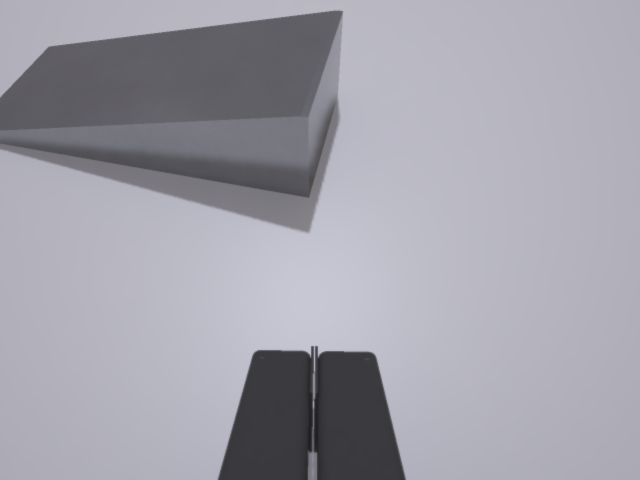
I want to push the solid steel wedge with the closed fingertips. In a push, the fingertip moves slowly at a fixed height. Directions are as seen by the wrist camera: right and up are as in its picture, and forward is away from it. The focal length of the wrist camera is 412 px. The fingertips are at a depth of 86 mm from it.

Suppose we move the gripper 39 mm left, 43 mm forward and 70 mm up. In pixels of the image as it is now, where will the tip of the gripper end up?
(190, 106)

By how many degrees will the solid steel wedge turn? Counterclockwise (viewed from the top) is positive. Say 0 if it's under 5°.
0
